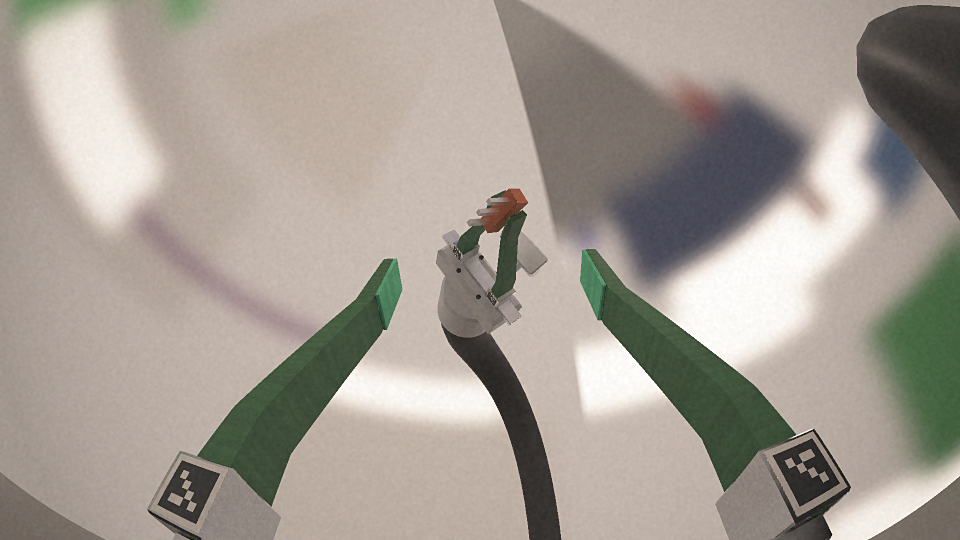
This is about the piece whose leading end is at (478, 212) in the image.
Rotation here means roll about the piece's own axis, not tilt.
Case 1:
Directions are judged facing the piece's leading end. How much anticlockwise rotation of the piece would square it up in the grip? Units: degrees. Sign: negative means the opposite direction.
+7
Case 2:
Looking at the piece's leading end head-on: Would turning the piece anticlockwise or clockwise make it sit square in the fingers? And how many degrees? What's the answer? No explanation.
7 degrees anticlockwise
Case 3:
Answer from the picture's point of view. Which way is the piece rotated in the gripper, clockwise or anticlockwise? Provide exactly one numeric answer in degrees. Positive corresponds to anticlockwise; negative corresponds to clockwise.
-7
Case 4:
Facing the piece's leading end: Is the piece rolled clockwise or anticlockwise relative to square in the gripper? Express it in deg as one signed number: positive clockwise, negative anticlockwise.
+7
